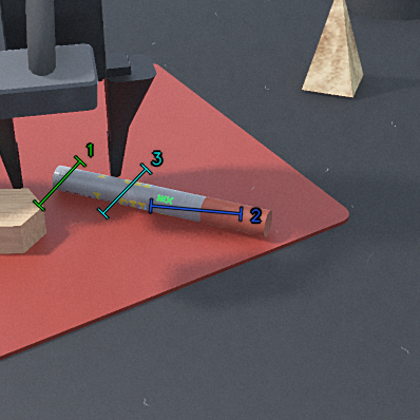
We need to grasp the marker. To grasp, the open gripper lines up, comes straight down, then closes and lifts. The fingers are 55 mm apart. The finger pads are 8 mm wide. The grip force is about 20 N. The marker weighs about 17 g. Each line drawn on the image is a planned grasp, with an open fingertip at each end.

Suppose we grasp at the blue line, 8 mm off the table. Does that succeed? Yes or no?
No
